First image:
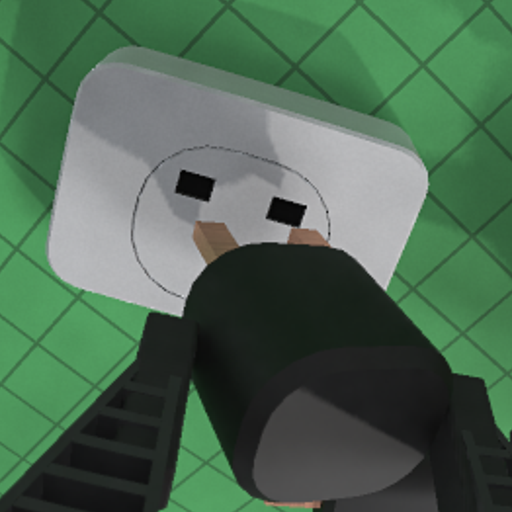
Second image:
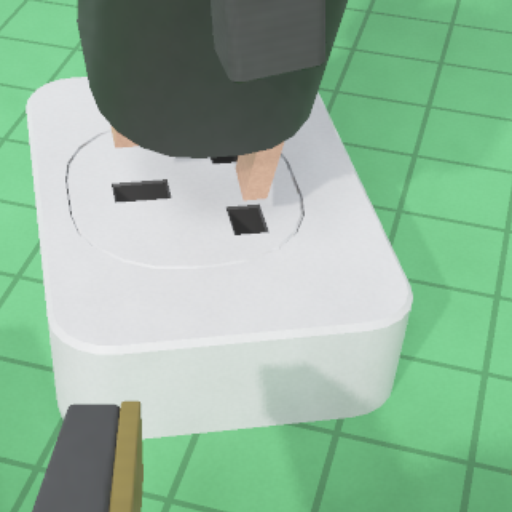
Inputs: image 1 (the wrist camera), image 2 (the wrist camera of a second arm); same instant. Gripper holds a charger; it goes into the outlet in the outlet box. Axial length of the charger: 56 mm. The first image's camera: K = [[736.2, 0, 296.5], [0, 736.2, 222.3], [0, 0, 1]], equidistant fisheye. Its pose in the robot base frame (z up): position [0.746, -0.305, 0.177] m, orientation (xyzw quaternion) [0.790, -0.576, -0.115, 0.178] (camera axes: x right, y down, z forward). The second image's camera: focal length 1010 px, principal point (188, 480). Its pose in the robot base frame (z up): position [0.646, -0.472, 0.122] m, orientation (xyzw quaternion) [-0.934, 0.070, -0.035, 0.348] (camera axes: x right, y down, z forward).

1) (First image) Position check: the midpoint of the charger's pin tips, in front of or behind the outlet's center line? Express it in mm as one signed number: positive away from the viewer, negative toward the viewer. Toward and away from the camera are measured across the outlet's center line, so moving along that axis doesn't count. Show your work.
The first image: tip at (245, 270), outlet at (229, 234)
The second image: tip at (181, 134), outlet at (183, 187)
Let g be the gap along the axis, d the offset away from the first image's camera, and s the offset to the right in the first image
s ≈ 4.5 mm
In the first image it looks 7.4 mm out along the axis: 0.43 g + 0.9 d - 0.03 s = 7.4
In the second image it looks 8.4 mm out along the axis: 0.84 g - 0.18 d - 0.51 s = 8.4
Solving: g = 13.2 mm, d = 2.1 mm
Answer: 2.1
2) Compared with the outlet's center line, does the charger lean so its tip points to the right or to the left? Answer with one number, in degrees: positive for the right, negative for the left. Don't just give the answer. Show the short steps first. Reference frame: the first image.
Tip at (245, 270)
50 mm back along its center line: (339, 415)
If it were straight, that would be at (234, 415)
The difference has a component of 106.5 px to the right
At about 6.02 px/mm, that's 106.5 / 6.02 = 17.7 mm
Its back end leans asin(17.7 / 50) = 21° that way, so its tip points to the left
Answer: -21
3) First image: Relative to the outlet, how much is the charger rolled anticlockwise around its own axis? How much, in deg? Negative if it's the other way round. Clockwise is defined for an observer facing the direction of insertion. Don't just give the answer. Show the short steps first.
Across its tip, its midline runs from (184, 268) to (302, 273)
Matched to the outlet, that would run from (185, 264) to (301, 276)
So it's rolled about 3° anticlockwise
Answer: 3
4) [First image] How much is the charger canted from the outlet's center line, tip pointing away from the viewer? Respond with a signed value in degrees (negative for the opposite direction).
-1
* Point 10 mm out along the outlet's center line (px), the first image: (226, 253)
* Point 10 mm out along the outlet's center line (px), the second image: (183, 136)
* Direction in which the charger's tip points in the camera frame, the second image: [-0.12, 0.36, 0.93]
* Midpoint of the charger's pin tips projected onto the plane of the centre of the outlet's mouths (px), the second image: (180, 203)
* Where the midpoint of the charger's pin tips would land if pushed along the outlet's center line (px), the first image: (247, 244)
